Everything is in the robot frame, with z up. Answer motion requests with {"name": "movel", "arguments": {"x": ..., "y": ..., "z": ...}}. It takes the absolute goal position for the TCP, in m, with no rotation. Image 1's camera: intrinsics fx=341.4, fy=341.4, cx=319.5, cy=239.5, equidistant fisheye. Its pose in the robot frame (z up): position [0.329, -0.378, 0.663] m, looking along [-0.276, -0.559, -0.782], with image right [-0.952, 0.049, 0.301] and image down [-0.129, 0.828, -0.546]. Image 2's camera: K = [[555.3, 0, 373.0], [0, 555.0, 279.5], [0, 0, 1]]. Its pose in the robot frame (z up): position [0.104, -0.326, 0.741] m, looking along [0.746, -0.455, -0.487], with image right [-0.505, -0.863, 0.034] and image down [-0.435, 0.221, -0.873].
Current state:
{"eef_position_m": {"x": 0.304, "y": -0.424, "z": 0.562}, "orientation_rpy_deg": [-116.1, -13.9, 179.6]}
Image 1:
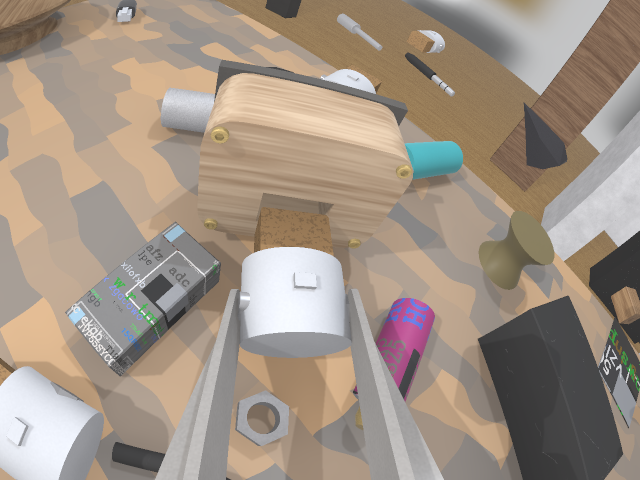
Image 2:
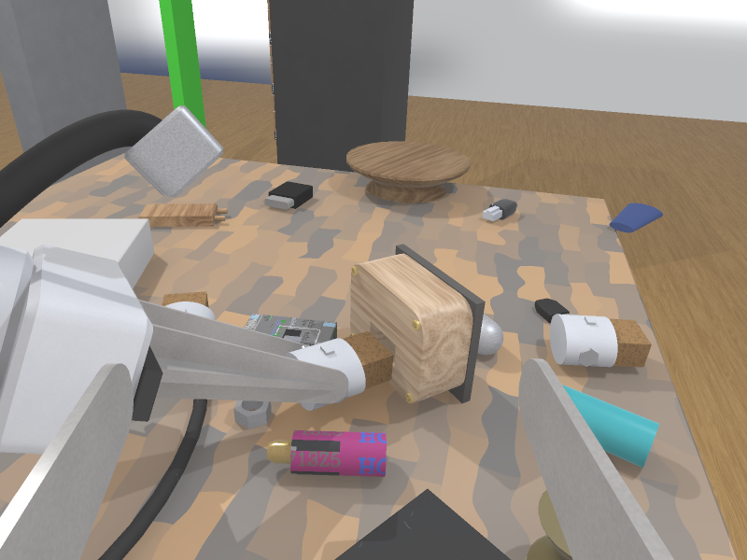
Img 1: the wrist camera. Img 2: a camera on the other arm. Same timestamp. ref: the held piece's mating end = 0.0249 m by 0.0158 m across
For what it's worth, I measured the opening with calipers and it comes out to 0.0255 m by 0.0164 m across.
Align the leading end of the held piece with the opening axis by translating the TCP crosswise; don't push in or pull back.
{"name": "movel", "arguments": {"x": 0.304, "y": -0.424, "z": 0.567}}

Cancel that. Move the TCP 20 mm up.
{"name": "movel", "arguments": {"x": 0.304, "y": -0.424, "z": 0.582}}
